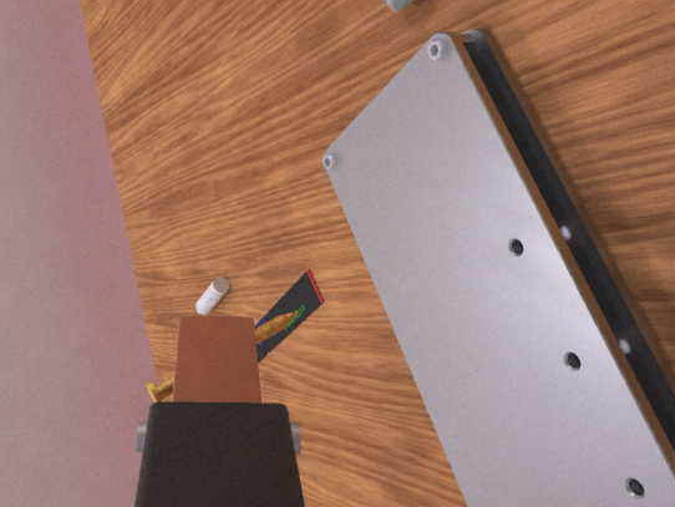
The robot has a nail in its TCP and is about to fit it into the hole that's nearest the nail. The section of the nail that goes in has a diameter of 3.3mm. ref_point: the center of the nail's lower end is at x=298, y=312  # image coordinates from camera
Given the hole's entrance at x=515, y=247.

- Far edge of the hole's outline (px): x=510, y=249
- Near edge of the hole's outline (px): x=521, y=246
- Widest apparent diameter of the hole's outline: 15 px
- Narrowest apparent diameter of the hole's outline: 11 px
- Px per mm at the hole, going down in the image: 3.6
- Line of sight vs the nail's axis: 72°
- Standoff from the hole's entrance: 73.9 mm
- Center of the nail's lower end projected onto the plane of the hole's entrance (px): x=519, y=252
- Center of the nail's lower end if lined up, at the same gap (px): x=295, y=306
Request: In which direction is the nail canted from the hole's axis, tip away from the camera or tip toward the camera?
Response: Toward
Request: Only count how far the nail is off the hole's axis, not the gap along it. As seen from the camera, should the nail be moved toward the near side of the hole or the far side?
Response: far
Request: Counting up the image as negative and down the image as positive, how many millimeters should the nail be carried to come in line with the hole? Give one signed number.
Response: -1.5 mm
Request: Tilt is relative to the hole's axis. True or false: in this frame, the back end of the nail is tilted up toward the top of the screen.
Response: False
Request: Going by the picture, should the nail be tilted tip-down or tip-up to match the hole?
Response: tip-down
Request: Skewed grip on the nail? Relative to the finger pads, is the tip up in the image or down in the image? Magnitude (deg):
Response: Up, 18°
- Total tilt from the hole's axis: 18°
